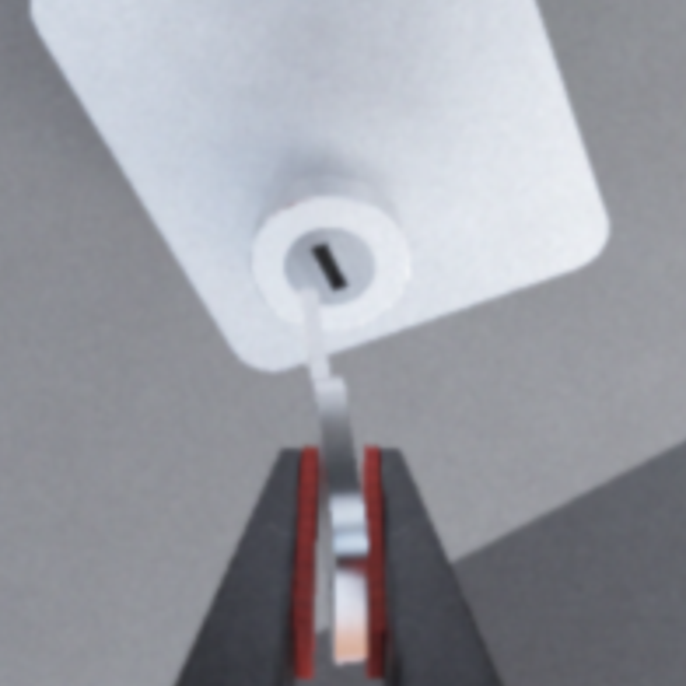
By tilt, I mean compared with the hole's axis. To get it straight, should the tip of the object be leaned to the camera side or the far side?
Lean it 7.1° to the far side.
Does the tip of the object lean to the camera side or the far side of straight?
It leans to the camera side, by 7.1°.
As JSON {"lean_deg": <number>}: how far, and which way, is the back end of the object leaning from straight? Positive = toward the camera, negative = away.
{"lean_deg": -7.1}
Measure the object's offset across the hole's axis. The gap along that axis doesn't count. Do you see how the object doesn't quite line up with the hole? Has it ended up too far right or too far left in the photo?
It's ended up too far left.
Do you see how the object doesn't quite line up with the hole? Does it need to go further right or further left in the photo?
It needs to go further right.
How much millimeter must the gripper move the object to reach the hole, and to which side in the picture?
3.2 mm to the right
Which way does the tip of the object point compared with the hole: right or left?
Left
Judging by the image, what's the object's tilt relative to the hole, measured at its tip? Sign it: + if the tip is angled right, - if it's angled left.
-7.1°
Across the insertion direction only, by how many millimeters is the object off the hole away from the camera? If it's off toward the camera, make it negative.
+1.8 mm
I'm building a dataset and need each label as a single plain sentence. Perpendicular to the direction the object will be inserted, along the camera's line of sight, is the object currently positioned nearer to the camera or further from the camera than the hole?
It is positioned further from the camera.
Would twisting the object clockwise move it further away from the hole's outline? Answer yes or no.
Yes
